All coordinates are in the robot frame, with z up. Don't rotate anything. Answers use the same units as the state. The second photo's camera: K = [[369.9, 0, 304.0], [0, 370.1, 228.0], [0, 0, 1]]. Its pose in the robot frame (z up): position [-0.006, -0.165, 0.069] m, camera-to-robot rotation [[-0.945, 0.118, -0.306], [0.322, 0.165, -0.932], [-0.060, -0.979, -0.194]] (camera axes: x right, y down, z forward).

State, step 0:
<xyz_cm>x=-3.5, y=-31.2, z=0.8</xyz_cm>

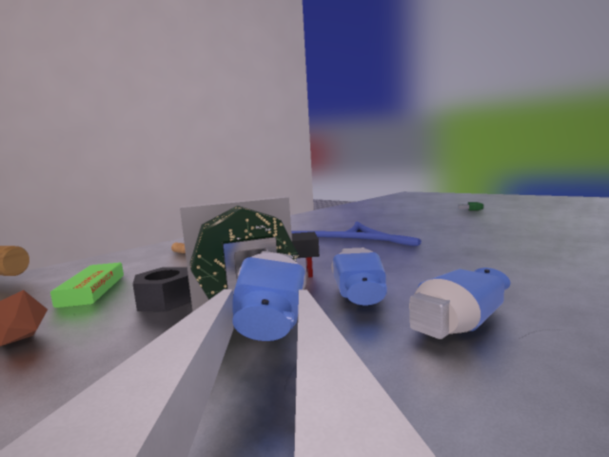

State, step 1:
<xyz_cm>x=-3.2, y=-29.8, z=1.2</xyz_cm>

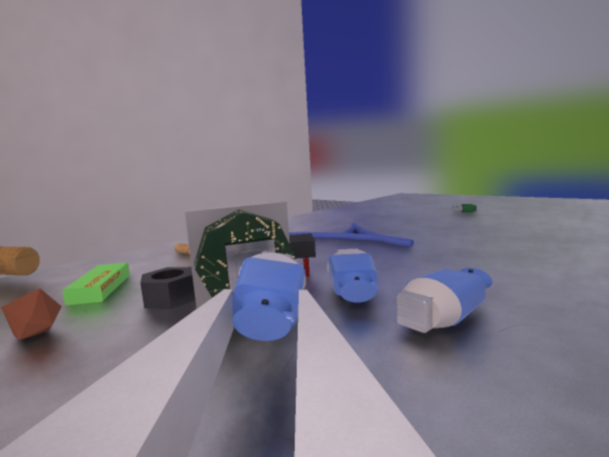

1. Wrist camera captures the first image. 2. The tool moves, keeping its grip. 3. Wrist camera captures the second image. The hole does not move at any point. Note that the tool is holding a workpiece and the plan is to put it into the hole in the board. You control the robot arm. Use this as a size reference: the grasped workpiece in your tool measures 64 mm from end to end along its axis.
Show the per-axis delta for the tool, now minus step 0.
x=0.3, y=1.4, z=0.4

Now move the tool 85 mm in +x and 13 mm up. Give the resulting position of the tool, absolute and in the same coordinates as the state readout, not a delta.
x=5.3, y=-29.8, z=2.5
